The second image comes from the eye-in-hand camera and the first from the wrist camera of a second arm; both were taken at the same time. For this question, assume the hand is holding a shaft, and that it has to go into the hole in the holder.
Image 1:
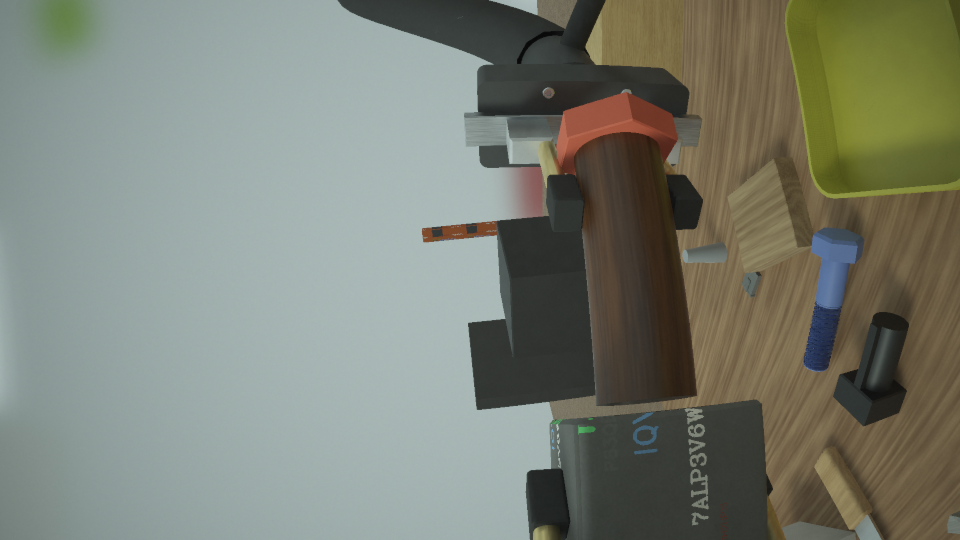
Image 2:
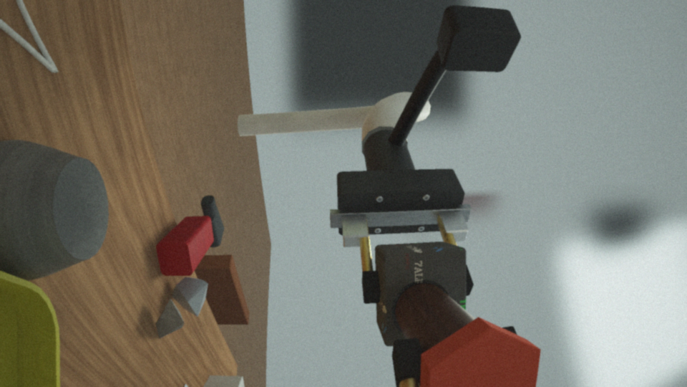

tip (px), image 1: (646, 401)
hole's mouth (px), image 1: (645, 412)
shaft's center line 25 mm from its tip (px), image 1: (639, 318)
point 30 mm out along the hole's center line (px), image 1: (636, 312)
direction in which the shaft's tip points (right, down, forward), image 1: [0.03, 0.95, -0.32]
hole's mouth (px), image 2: (422, 309)
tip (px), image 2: (422, 310)
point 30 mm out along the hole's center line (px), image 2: (436, 326)
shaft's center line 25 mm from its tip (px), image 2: (433, 324)
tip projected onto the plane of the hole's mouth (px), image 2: (421, 308)
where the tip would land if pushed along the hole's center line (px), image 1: (647, 412)
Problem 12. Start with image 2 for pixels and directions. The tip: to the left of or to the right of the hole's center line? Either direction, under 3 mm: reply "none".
none
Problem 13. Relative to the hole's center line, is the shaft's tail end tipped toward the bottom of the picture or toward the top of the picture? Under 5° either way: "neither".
neither
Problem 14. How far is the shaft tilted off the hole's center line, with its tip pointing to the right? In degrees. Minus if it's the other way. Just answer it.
0
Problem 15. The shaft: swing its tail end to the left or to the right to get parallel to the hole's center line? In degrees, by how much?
0°
